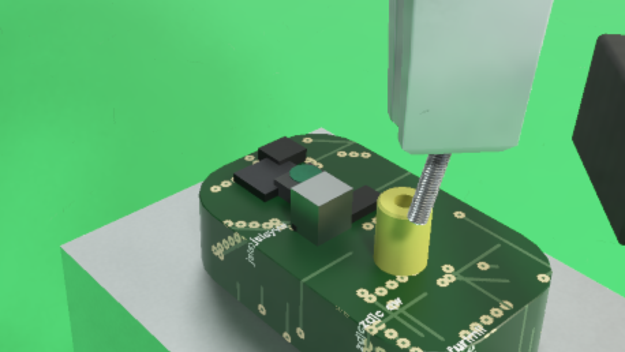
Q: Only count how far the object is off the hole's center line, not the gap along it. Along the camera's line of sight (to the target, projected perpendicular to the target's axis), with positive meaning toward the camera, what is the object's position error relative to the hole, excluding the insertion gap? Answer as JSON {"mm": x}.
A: {"mm": 8}
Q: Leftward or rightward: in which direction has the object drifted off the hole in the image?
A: Rightward
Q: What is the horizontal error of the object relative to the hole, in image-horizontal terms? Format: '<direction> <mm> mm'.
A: right 2 mm
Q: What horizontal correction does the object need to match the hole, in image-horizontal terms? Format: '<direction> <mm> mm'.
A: left 2 mm
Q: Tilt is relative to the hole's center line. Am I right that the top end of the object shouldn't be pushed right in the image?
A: Yes
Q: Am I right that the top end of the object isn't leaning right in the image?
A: No
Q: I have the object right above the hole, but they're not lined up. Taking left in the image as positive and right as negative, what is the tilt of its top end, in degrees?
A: -12°
